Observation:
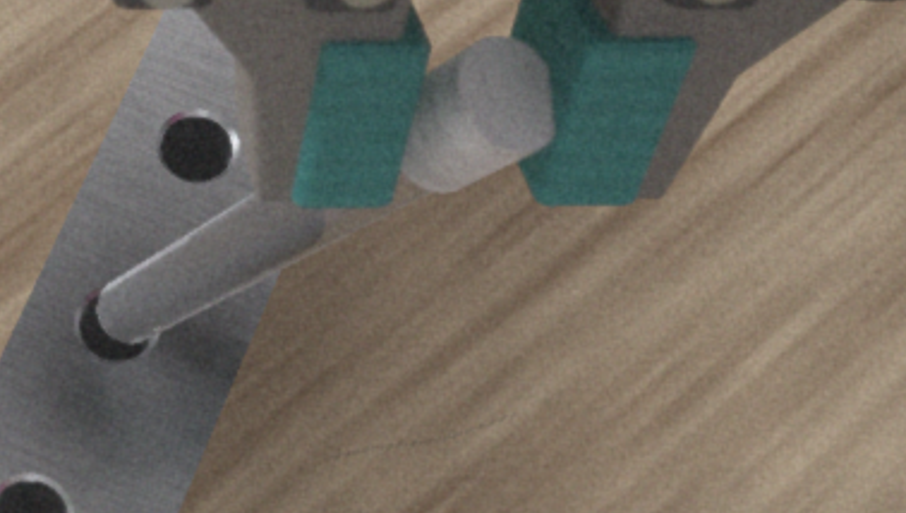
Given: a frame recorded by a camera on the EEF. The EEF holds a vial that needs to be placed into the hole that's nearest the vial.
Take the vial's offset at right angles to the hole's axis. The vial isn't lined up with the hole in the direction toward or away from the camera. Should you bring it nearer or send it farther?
Nearer
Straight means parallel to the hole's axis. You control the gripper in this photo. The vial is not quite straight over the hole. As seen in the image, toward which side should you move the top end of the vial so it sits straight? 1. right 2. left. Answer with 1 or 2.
2
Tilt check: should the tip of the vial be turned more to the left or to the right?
right
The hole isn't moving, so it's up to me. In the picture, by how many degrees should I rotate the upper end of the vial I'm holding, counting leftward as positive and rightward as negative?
21°
